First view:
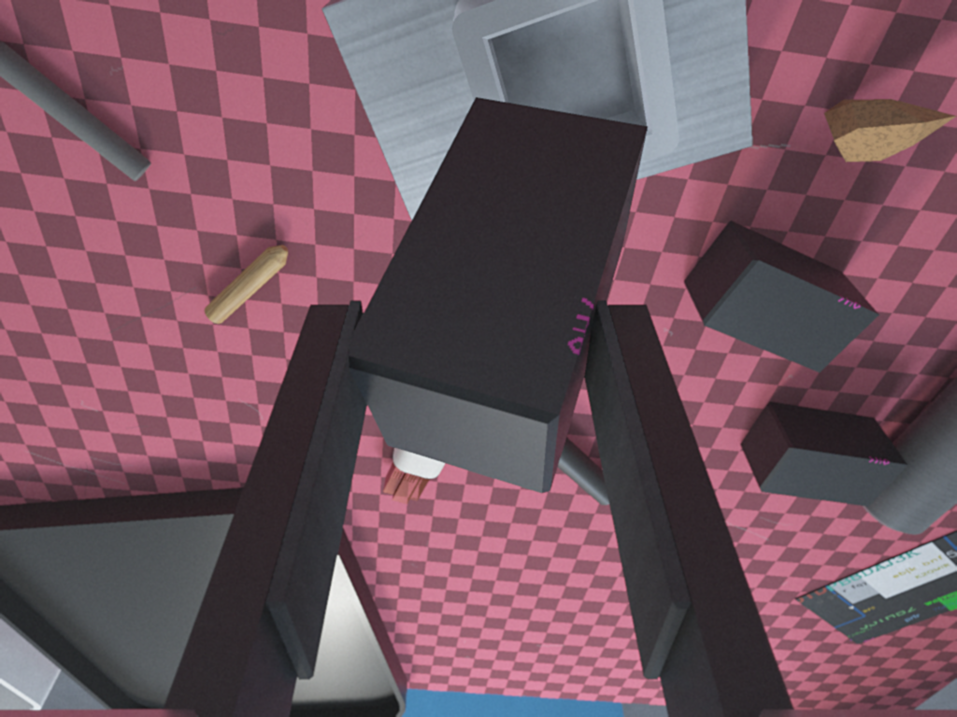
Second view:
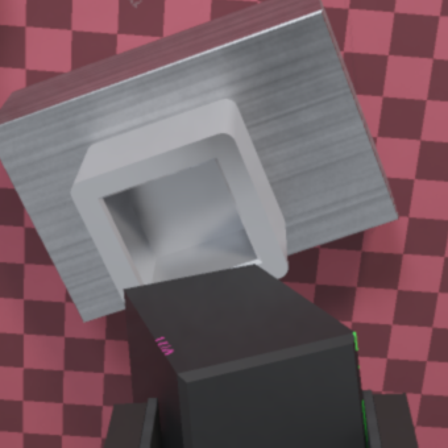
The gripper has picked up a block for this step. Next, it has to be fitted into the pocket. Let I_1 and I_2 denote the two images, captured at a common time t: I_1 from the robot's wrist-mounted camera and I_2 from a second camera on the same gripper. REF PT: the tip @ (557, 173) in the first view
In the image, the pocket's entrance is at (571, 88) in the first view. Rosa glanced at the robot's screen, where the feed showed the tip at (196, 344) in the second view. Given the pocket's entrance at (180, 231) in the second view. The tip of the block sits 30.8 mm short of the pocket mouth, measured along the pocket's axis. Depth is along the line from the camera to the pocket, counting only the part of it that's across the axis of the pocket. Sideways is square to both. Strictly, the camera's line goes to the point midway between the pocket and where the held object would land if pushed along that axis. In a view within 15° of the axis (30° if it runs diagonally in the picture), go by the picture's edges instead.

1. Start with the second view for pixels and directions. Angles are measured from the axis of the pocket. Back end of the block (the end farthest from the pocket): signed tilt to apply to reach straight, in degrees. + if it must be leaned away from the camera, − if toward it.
25°
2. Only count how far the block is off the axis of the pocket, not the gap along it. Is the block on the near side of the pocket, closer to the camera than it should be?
Yes
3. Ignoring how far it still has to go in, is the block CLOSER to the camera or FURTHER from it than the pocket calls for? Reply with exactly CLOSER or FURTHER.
CLOSER
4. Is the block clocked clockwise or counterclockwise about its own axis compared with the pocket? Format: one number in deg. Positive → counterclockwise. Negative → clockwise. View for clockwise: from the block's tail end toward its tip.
-18
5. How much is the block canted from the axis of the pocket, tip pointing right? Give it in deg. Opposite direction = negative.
-15
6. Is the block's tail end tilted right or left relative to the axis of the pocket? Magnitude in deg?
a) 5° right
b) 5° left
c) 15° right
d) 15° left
c
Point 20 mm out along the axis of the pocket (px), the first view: (588, 130)
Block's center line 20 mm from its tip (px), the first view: (506, 303)
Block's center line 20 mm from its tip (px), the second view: (236, 395)
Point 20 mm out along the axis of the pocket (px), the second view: (169, 304)
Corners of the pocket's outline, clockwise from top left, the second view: (102, 200), (214, 161), (258, 261), (148, 297)
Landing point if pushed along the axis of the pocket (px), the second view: (208, 221)
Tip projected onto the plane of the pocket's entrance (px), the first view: (539, 98)
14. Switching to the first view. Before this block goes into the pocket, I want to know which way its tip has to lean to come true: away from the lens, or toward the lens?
Away from the lens
